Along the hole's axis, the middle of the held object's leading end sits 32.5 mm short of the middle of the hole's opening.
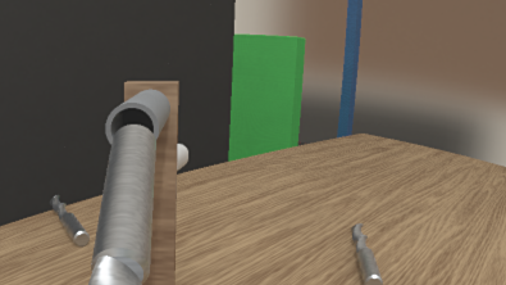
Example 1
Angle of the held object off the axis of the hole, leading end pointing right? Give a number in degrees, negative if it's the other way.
-2
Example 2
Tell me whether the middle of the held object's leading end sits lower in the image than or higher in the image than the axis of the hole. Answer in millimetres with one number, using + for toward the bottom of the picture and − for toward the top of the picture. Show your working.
Leading end at x=134, y=141, hole at x=132, y=128
Gap along the axis ≈ 32.5 mm
Pushed straight in, it lands at x=147, y=124
Its miss has a component of 4.6 px toward the top of the picture
Scale that way ≈ 3.2 px/mm
Offset = 4.6 / 3.2 = 1.4 mm
Answer: -1.4
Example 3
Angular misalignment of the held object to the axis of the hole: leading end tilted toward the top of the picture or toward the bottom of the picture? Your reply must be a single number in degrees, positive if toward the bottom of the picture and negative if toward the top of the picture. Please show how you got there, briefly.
Leading end at x=134, y=141
30 mm back along its center line: x=125, y=218
If it were straight, that would be at x=115, y=167
The difference has a component of 53.7 px toward the bottom of the picture
At about 4.93 px/mm, that's 53.7 / 4.93 = 10.9 mm
Its tail end leans asin(10.9 / 30) = 21° that way, so its leading end points toward the top of the picture
Answer: -21
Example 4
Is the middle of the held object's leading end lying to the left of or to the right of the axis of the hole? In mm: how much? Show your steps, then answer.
Leading end at x=134, y=141, hole at x=132, y=128
Gap along the axis ≈ 32.5 mm
Pushed straight in, it lands at x=147, y=124
Its miss has a component of 15.7 px right
Scale that way ≈ 3.28 px/mm
Offset = 15.7 / 3.28 = 4.8 mm
Answer: right, 4.8 mm
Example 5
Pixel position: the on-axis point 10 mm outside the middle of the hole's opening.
x=127, y=133
